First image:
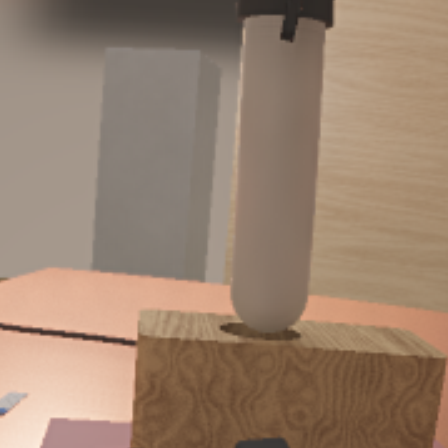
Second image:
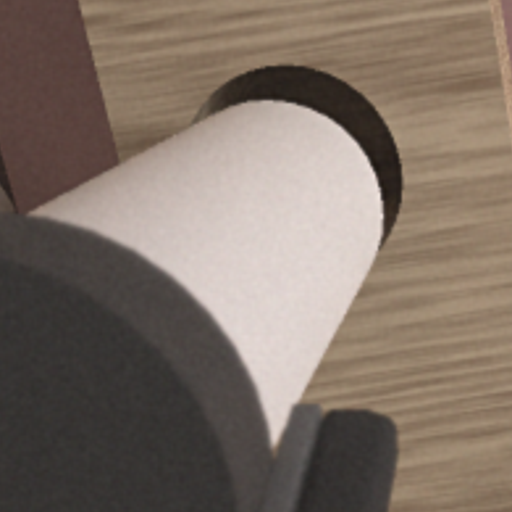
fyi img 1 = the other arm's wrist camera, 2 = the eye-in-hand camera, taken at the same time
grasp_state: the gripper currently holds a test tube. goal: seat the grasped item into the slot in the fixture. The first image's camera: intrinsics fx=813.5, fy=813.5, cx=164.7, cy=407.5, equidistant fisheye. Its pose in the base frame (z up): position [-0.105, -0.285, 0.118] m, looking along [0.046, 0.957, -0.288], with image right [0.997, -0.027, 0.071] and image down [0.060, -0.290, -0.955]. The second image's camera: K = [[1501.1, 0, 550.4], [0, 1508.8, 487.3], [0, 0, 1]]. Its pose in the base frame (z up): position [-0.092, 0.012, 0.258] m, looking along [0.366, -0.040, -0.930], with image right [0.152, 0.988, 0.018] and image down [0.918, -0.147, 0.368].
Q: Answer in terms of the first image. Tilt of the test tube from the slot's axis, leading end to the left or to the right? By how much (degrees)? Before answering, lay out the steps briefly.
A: Leading end at [266, 331]
50 mm back along its center line: [276, 180]
If it were straight, that would be at [280, 180]
The difference has a component of 3.9 px to the left
At about 3.1 px/mm, that's 3.9 / 3.1 = 1.3 mm
Its rear end leans asin(1.3 / 50) = 1° that way, so its leading end points to the right
So: Right, 1 deg
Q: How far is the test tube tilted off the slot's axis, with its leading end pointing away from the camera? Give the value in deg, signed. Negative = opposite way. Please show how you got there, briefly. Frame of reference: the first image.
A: If it were straight, the test tube would be seen about 79° from end-on
It's seen about 78° from end-on
Its rear end leans 79 - 78 = 1° nearer to the camera, so its leading end points further from the camera
So: 1
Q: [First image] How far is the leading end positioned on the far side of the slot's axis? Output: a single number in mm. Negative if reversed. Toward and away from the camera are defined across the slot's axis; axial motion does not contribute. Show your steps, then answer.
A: The first image: leading end at [266, 331], slot at [260, 331]
The second image: leading end at [290, 195], slot at [291, 179]
Let g be the gap along the axis, d the offset away from the first image's camera, and s the offset to the right in the first image
s ≈ 2.0 mm
In the first image it looks 0.2 mm out along the axis: 0.98 g + 0.19 d = 0.2
In the second image it looks 1.1 mm across the axis (right is positive): 0.76 d + 0.65 s = 1.1
Solving: g = 0.3 mm, d = -0.3 mm
So: -0.3
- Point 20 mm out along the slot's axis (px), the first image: [266, 271]
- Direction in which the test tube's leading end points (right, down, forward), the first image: [-0.04, 0.95, 0.30]
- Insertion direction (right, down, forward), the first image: [-0.07, 0.95, 0.29]
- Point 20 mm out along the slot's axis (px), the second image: [266, 211]
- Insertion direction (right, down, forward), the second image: [-0.02, -0.37, 0.93]
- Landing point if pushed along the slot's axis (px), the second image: [291, 195]
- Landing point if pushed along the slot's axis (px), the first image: [266, 331]
